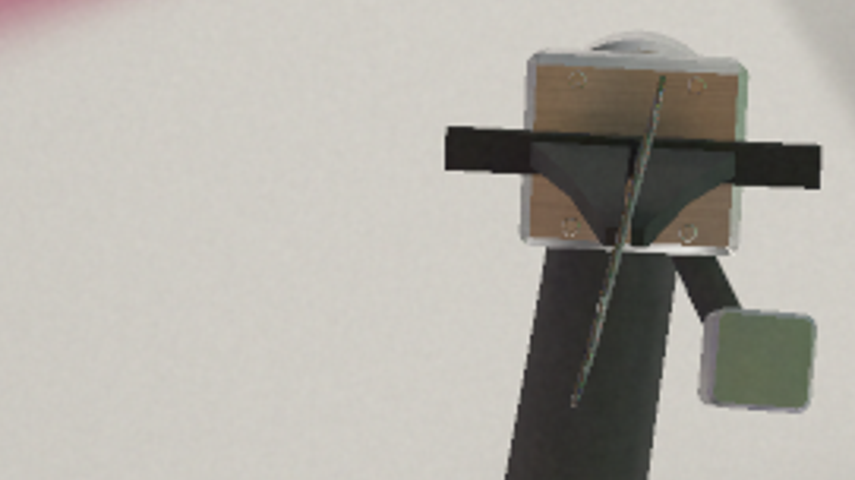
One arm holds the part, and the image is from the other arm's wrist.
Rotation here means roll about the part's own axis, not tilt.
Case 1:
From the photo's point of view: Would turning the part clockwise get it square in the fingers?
No

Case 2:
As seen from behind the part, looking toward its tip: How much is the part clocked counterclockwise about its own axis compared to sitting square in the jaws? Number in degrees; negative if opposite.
+12.3

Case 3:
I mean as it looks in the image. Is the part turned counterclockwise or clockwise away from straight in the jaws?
Clockwise
